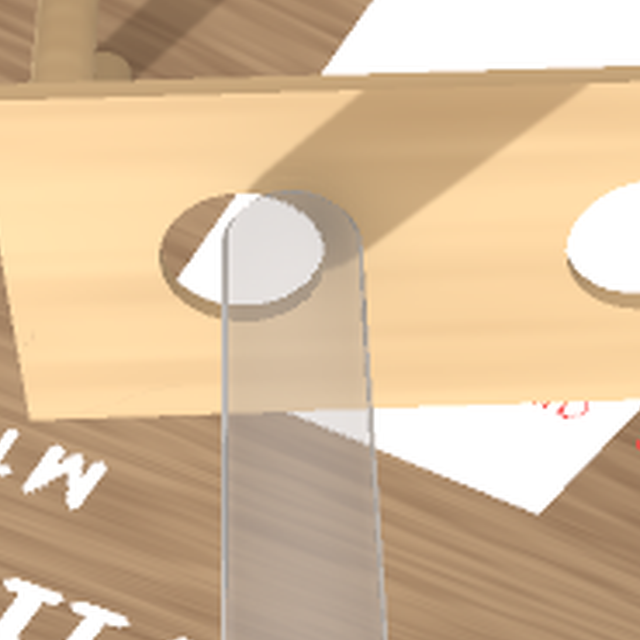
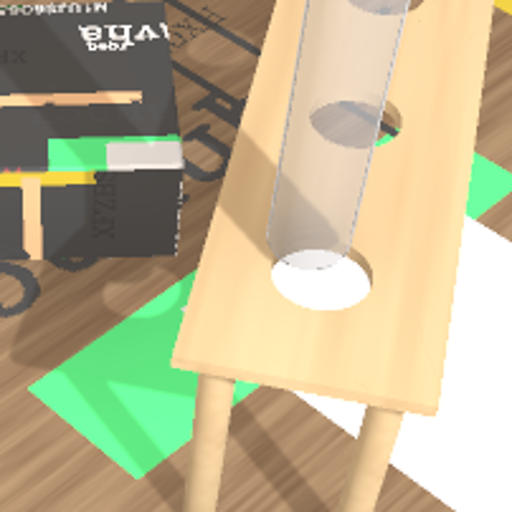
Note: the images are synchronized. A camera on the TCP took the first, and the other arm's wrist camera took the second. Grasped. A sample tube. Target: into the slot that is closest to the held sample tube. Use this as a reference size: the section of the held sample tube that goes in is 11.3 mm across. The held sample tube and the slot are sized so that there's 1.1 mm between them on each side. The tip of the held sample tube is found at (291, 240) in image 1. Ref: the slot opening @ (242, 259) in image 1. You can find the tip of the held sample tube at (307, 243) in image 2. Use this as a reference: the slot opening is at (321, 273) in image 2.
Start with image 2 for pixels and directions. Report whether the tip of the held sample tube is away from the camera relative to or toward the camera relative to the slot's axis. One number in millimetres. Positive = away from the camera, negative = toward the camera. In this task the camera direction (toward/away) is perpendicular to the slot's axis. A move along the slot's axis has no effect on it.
4
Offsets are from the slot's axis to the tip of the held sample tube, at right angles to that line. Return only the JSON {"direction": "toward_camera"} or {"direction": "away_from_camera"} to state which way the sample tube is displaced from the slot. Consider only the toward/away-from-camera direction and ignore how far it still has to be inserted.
{"direction": "away_from_camera"}
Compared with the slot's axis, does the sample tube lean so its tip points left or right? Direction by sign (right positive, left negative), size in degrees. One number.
-0.3
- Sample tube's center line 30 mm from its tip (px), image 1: (300, 516)
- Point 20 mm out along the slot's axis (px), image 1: (243, 433)
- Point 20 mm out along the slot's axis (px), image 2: (347, 154)
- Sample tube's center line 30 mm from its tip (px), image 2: (346, 52)
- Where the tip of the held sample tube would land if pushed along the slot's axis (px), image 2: (306, 249)
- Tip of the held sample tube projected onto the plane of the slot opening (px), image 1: (291, 232)
